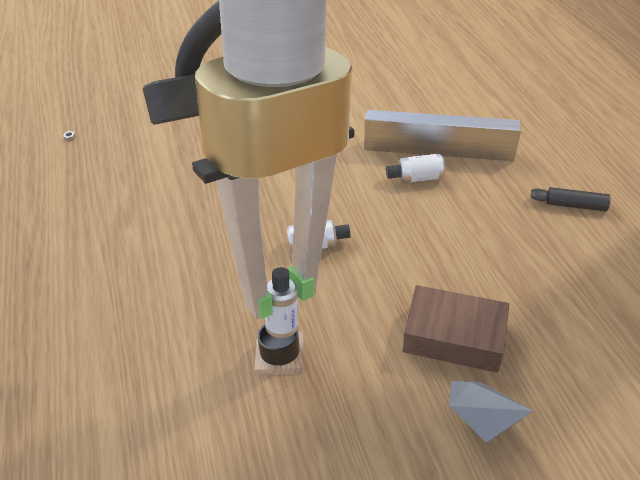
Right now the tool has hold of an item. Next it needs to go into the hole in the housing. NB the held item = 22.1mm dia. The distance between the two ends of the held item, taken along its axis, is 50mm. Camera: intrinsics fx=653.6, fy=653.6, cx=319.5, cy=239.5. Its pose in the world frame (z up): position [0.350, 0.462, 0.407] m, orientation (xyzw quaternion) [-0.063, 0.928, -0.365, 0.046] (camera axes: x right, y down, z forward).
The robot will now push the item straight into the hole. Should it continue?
Not yet. Tilt the item's back end 3.6° to the left, pivoting on its leading end. Shift the item 0.3 cm to the left and 0.3 cm further from the camera. Then push it straight in.

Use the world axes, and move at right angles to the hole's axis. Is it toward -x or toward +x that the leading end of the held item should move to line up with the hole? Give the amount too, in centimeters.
+x, 0.4 cm

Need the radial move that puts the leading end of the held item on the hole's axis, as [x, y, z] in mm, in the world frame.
[4.0, -2.0, -0.4]

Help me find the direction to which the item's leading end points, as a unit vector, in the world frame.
[0.03, 0.16, -0.99]

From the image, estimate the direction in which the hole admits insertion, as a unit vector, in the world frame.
[-0.03, 0.14, -0.99]

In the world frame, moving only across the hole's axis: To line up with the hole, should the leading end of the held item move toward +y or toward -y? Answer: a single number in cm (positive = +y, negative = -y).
-0.2
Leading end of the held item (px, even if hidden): [281, 328]
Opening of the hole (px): [277, 334]
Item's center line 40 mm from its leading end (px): [280, 284]
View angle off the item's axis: 44.4°
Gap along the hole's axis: 0.9 cm
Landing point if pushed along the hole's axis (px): [282, 337]
